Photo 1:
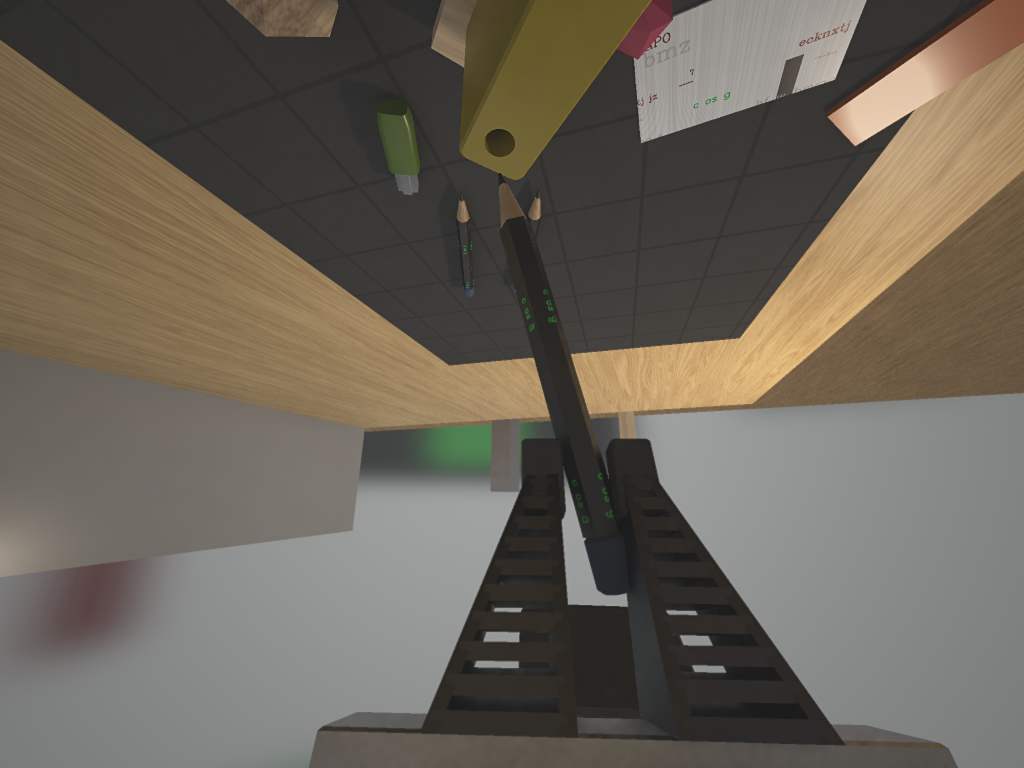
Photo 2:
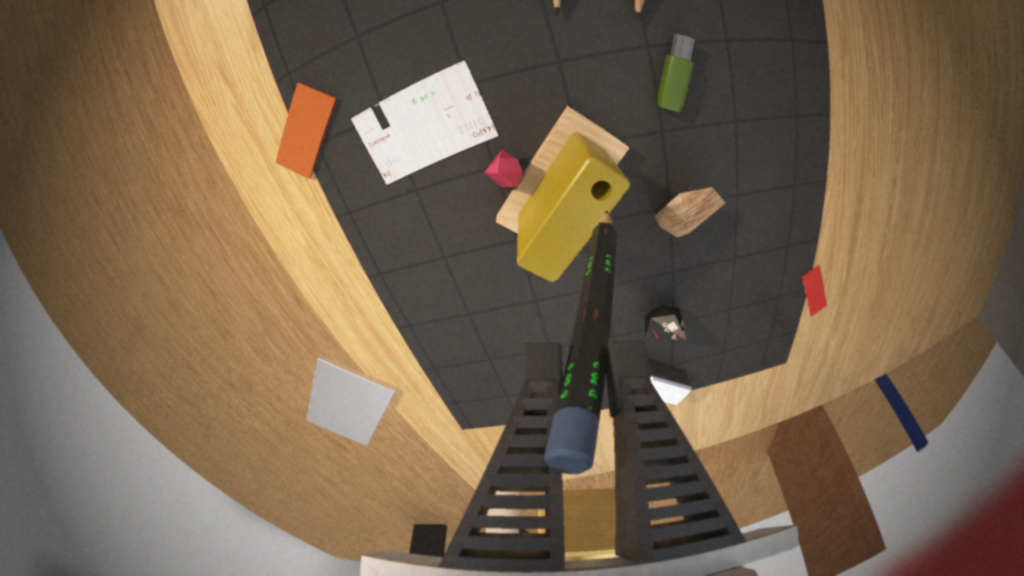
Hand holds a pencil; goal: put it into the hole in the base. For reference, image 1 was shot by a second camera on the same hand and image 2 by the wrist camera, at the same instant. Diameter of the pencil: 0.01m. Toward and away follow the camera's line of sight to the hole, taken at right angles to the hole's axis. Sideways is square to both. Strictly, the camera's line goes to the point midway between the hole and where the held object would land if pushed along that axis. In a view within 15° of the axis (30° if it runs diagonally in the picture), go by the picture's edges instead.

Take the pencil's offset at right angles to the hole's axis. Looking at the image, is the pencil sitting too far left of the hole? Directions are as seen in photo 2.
Yes
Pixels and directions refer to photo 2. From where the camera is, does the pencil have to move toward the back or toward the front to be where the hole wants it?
front
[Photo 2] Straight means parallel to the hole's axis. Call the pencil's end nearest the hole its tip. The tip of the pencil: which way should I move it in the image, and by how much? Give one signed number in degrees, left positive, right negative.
12°
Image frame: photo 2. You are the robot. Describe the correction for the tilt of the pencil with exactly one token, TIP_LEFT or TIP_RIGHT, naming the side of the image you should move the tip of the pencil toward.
TIP_LEFT
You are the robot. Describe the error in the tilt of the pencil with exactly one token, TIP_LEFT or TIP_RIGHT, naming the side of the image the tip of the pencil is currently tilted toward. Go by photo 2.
TIP_RIGHT
